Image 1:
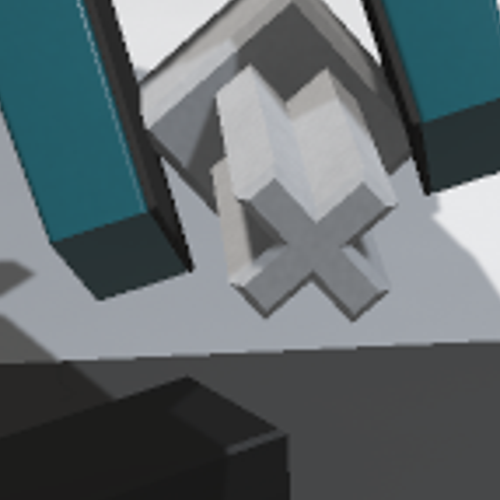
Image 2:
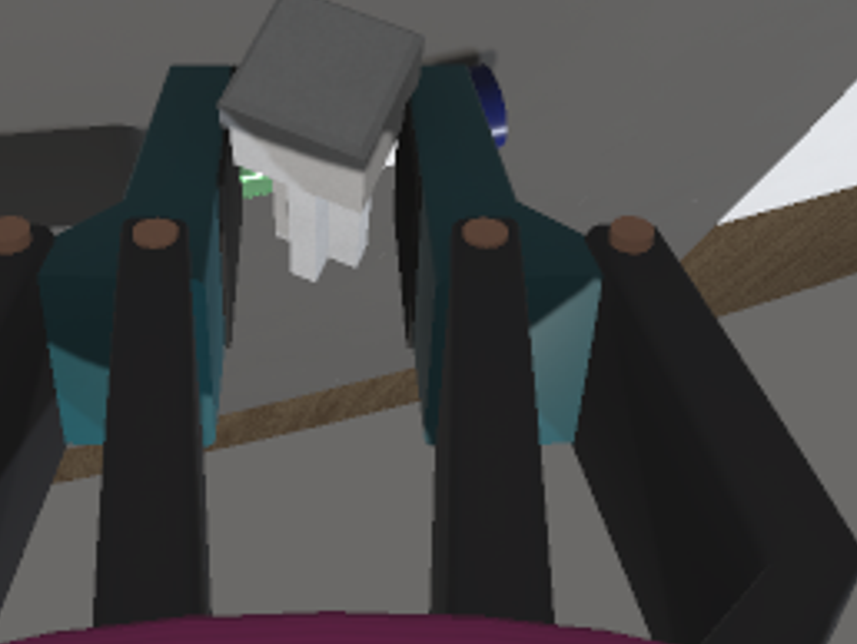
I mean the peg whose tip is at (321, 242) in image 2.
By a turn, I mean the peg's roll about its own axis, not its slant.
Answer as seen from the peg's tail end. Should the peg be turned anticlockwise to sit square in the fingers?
yes
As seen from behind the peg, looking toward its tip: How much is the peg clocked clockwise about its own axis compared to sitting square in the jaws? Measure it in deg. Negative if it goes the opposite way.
24
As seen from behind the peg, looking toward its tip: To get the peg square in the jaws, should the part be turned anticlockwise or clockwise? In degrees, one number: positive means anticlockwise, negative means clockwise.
24
